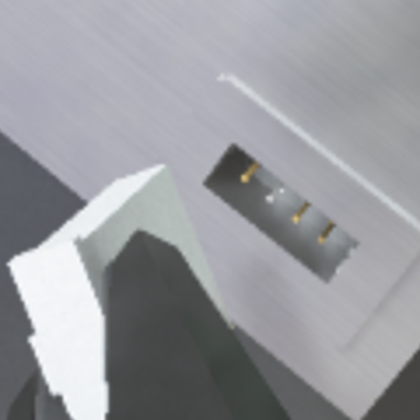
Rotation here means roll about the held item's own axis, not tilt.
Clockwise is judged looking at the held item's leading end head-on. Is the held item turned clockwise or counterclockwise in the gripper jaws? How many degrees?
Counterclockwise, 32°

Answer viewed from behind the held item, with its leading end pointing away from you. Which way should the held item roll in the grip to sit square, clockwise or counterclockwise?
Counterclockwise

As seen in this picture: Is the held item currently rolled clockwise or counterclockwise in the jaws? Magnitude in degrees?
Clockwise, 32°

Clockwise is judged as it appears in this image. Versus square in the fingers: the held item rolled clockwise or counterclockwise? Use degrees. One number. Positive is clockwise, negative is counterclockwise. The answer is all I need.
32
